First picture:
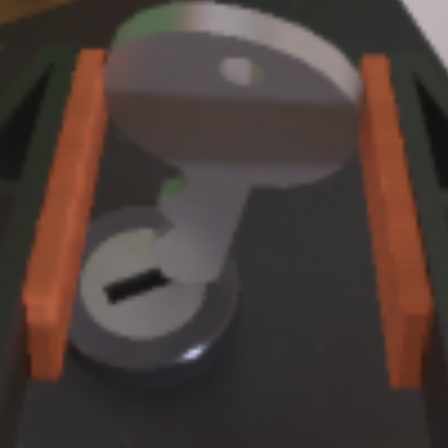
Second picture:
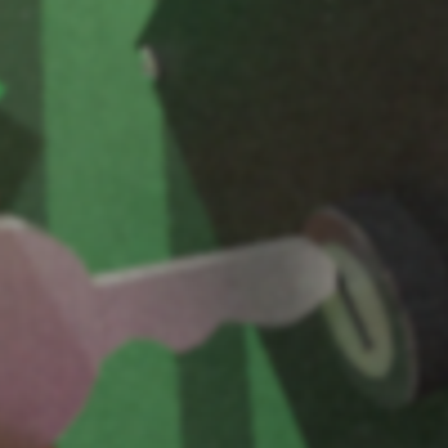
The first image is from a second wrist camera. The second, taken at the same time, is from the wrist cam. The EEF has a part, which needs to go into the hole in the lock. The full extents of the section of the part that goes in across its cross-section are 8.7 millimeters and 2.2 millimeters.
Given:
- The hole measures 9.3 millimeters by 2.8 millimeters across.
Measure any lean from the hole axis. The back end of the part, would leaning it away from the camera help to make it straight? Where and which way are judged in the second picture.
Yes

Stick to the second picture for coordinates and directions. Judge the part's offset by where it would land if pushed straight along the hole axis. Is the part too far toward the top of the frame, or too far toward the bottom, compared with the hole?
Too far toward the top

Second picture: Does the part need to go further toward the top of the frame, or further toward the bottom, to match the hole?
Further toward the bottom

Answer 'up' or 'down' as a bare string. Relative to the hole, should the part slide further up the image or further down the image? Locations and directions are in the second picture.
down

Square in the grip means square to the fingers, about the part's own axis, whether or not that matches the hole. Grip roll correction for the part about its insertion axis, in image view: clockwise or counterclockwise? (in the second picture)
counterclockwise

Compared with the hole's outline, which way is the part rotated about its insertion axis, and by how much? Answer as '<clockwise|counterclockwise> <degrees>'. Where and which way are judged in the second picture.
clockwise 35

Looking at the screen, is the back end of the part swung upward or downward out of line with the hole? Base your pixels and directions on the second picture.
upward

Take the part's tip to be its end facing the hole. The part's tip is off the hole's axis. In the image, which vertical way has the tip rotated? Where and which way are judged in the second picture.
Down

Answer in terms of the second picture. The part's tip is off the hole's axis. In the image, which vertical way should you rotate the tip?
Up
